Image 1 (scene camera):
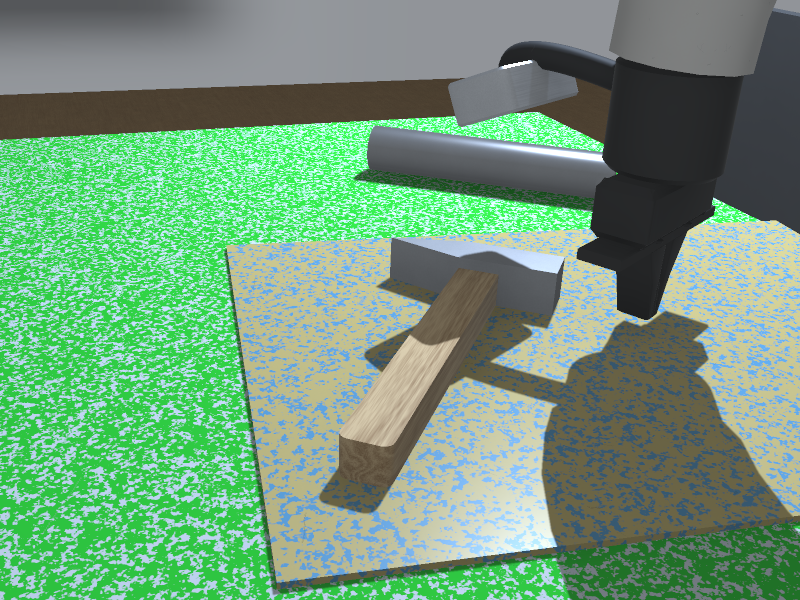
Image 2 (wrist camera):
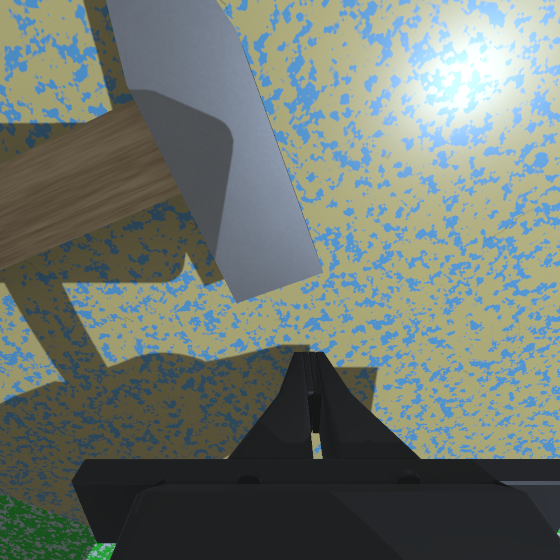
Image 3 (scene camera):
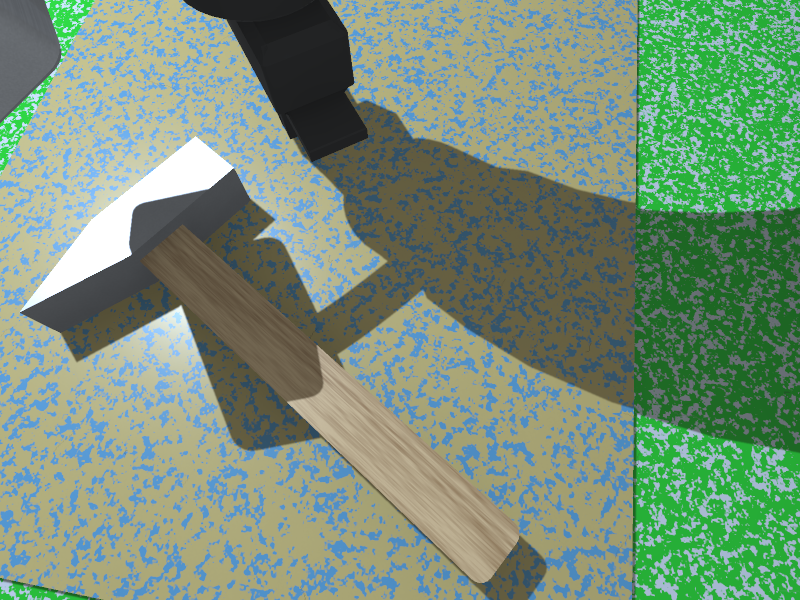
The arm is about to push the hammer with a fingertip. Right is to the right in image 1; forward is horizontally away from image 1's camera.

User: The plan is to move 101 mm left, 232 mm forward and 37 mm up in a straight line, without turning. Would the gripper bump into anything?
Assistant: No
